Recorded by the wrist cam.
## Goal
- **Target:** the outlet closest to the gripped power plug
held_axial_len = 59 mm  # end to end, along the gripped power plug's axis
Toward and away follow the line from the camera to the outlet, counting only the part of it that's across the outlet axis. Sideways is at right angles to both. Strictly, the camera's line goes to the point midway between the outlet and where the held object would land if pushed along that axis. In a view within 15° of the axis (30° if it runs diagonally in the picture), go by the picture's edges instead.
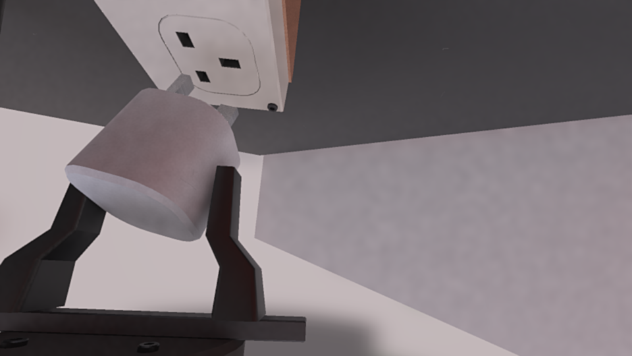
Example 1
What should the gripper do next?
Swing the gripped power plug's rear end 14° to the right and 5° away from the viewer, pivoting on its leading end. Move the gripped power plug 5.9 mm to the left and 2.5 mm toward the viewer. Then slide it straight in.
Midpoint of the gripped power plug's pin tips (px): (215, 104)
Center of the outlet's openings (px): (214, 61)
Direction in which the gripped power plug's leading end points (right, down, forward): [0.25, -0.80, 0.55]
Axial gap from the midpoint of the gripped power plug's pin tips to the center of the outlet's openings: 21.1 mm
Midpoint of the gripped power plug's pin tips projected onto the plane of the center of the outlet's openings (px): (225, 70)
